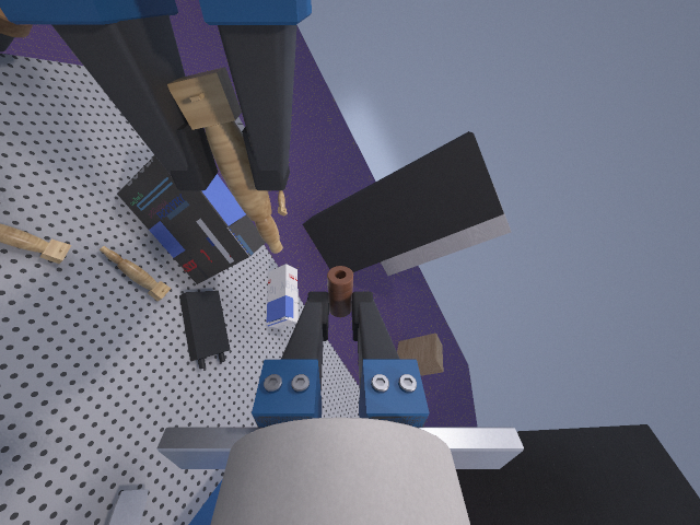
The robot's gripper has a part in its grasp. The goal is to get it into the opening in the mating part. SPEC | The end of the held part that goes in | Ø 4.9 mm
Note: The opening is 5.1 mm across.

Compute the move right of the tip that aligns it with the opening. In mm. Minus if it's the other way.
25.4
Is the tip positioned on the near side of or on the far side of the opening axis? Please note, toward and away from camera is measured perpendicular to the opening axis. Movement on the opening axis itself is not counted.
Far side
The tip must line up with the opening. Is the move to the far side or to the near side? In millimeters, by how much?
7.1 mm to the near side
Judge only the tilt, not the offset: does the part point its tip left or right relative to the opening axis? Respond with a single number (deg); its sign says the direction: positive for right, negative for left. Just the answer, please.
10
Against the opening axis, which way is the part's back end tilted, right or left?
Left
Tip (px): (277, 249)
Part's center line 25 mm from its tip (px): (252, 196)
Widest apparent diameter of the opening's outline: 12 px
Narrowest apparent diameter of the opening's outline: 8 px
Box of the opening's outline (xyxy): [334, 270, 346, 278]
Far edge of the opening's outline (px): (339, 270)
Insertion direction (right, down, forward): [0.00, 0.72, 0.69]
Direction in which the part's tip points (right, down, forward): [0.18, 0.70, 0.69]
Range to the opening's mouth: 11.9 cm
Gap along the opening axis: 11.6 mm
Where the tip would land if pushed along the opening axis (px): (281, 269)
